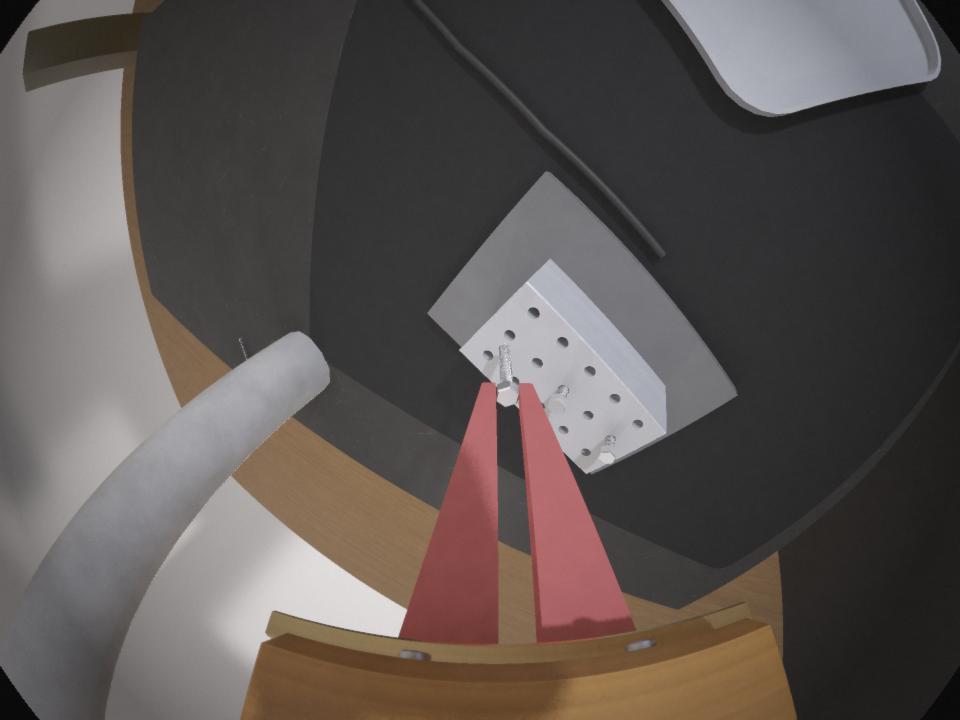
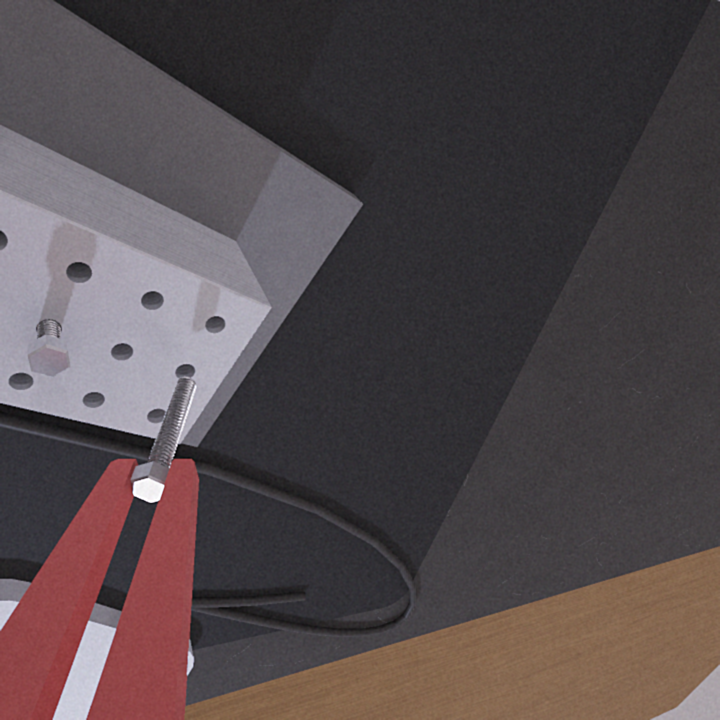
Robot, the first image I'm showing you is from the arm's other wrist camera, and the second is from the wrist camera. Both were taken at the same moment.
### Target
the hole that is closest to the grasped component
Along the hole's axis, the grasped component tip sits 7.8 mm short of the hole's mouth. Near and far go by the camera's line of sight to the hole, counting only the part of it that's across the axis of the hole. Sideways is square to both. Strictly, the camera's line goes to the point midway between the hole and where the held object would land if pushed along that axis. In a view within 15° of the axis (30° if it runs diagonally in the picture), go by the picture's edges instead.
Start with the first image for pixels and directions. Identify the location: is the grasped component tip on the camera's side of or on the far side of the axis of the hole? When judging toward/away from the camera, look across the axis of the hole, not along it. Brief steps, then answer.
The first image: tip at (504, 348), hole at (509, 335)
The second image: tip at (186, 383), hole at (185, 371)
Let g be the gap along the axis, d the offset away from the first image's camera, and s the offset to the right in the first image
s ≈ 1.6 mm
In the first image it looks 5.7 mm out along the axis: 0.54 g + 0.84 d - 0.01 s = 5.7
In the second image it looks 3.0 mm out along the axis: 0.61 g - 0.66 d - 0.43 s = 3.0
Solving: g = 7.9 mm, d = 1.7 mm
=> far side
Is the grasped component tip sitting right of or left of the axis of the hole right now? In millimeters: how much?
1.6 mm right
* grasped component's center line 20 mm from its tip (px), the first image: (506, 374)
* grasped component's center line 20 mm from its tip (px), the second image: (167, 440)
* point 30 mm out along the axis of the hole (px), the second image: (207, 447)
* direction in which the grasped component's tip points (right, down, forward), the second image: [0.00, -0.63, 0.78]
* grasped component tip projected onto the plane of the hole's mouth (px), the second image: (181, 365)
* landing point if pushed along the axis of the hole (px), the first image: (510, 340)
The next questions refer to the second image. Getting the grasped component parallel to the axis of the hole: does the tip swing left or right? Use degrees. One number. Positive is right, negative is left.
-23
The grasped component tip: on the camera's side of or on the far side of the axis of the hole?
camera's side
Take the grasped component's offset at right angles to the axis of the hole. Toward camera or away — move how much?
2.3 mm away from the camera.
